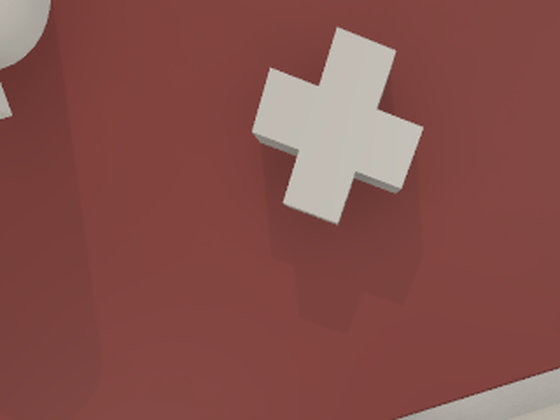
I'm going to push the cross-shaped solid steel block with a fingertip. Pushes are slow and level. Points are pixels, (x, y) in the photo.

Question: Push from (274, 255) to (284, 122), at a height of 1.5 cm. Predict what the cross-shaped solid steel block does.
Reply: It slides, and turns clockwise by about 35° (seen from above).
